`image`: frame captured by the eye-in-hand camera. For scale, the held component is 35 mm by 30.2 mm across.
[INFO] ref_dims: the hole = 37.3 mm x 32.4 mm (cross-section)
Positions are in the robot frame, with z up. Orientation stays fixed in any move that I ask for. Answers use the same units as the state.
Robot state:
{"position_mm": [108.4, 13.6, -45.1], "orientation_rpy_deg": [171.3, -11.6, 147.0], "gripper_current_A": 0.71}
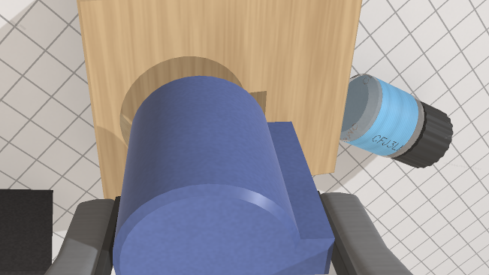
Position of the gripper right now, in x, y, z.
[108.4, 13.6, -45.1]
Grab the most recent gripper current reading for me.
0.71 A
